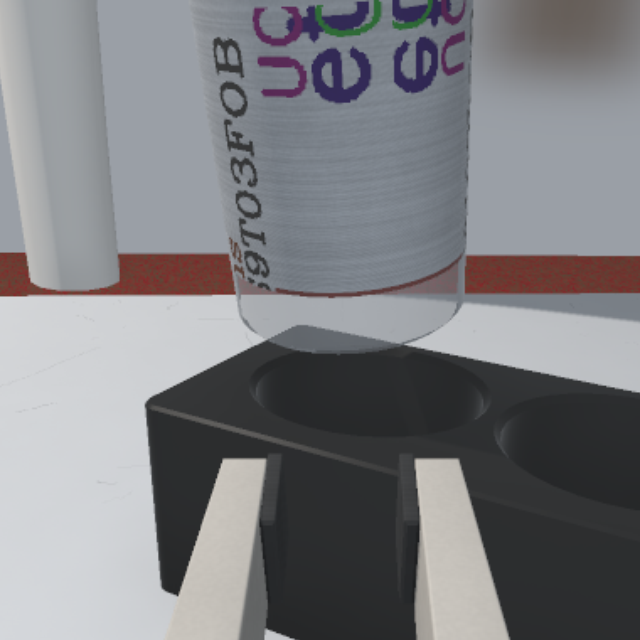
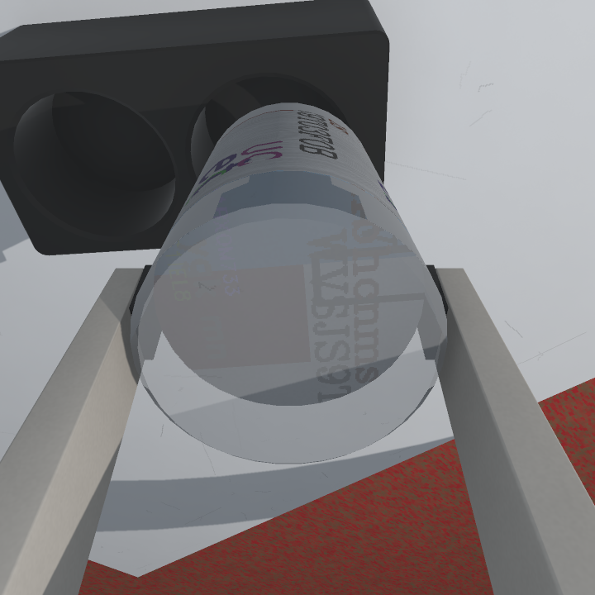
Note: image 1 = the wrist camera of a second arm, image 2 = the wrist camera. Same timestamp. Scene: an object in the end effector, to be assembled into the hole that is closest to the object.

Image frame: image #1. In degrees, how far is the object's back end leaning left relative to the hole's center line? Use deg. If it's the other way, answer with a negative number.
6
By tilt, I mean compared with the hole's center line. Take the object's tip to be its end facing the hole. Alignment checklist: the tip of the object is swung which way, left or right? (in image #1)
right
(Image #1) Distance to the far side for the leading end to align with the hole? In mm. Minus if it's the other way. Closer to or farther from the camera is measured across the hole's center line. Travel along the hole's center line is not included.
-4.6
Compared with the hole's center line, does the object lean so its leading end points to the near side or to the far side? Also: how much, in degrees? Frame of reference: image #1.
Far side, 9°
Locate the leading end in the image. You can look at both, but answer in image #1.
(351, 303)
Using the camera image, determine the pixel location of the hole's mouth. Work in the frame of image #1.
(370, 385)
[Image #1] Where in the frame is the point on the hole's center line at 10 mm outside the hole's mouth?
(372, 353)
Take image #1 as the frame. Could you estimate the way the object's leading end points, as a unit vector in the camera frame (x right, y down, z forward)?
[0.06, 0.78, 0.63]
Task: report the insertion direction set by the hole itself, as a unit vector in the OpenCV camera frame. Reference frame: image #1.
[-0.05, 0.87, 0.50]
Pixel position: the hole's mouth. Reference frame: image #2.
(270, 161)
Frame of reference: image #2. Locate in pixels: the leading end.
(289, 189)
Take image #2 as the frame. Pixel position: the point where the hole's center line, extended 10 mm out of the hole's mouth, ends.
(269, 172)
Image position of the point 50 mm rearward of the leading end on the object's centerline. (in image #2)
(289, 241)
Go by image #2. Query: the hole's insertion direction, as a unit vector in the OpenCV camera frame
[0.00, -0.65, 0.76]
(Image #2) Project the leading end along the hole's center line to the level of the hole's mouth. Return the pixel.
(290, 162)
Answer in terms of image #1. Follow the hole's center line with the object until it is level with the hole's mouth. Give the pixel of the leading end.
(347, 378)
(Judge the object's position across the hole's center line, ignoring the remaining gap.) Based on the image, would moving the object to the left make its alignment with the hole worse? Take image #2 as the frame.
No
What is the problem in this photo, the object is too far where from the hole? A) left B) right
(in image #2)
B
